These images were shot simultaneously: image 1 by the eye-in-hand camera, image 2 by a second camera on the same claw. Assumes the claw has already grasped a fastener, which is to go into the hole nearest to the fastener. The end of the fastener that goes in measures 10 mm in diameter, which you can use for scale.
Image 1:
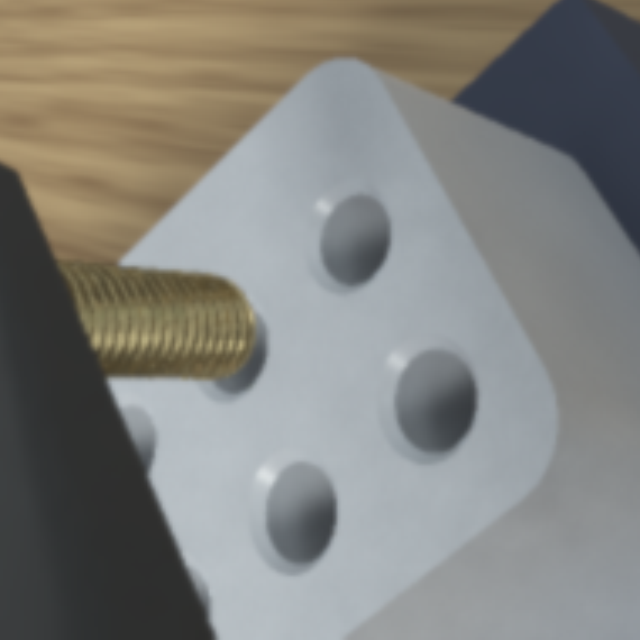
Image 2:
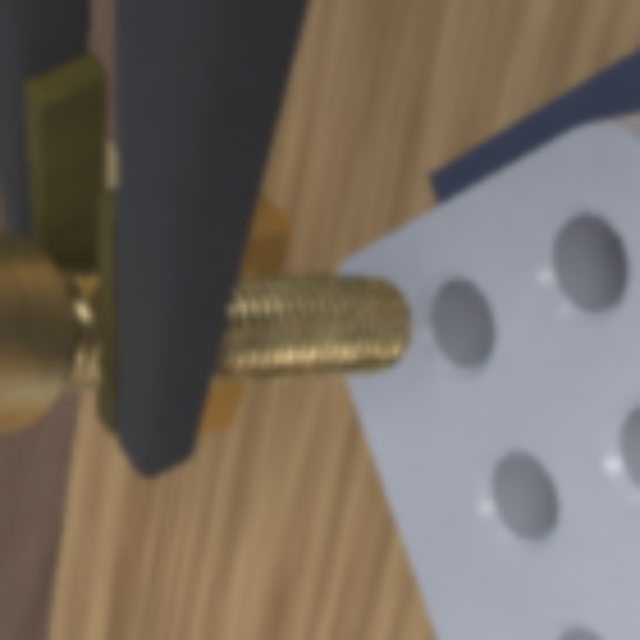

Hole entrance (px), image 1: [426, 397]
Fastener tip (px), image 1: [213, 326]
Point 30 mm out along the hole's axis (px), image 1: [215, 329]
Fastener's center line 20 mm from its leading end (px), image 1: [89, 320]
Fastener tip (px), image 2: [372, 325]
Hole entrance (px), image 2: [581, 266]
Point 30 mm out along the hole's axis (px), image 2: [372, 320]
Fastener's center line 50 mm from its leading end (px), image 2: [21, 331]
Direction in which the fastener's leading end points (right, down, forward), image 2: [0.67, -0.07, 0.74]
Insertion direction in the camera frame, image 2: [0.82, -0.24, 0.52]
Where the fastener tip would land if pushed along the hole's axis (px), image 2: [577, 270]
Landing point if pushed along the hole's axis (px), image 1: [421, 393]
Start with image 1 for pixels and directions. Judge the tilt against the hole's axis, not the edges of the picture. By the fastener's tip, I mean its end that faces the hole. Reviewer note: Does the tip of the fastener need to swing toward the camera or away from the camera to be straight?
The tip needs to swing 17° toward the camera.
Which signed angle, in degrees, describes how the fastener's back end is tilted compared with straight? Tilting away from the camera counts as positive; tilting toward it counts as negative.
-17°
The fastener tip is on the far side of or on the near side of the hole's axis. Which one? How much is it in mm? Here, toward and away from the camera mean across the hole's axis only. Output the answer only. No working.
Far side, 1 mm
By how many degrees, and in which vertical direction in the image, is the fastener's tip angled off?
8° up
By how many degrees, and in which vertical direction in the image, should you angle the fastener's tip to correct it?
8° down
